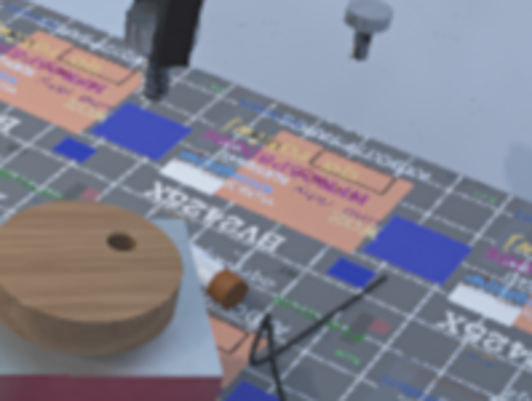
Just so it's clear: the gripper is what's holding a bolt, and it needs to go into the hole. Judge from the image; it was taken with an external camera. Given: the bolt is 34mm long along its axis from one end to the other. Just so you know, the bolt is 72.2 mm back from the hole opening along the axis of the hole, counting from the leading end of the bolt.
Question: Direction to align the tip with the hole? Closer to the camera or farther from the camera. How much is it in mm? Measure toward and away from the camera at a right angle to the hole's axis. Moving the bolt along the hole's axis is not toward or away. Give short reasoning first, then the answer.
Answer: Tip at (153, 95), hole at (122, 241)
Gap along the axis ≈ 72.2 mm
Pushed straight in, it lands at (130, 241)
Its miss has a component of 1.3 px farther from the camera
Scale that way ≈ 1.4 px/mm
Offset = 1.3 / 1.4 = 0.9 mm
Final answer: 0.9 mm closer
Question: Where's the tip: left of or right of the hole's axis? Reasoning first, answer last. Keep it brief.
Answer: Tip at (153, 95), hole at (122, 241)
Gap along the axis ≈ 72.2 mm
Pushed straight in, it lands at (130, 241)
Its miss has a component of 8.5 px right
Scale that way ≈ 2.34 px/mm
Offset = 8.5 / 2.34 = 3.6 mm
Final answer: Right
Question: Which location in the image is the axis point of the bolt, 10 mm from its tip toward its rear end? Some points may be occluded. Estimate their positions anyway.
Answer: (156, 73)
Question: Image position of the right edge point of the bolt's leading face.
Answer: (167, 97)
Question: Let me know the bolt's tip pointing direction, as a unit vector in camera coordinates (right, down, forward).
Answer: [-0.03, 0.76, 0.65]
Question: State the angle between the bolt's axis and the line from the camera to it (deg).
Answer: 61
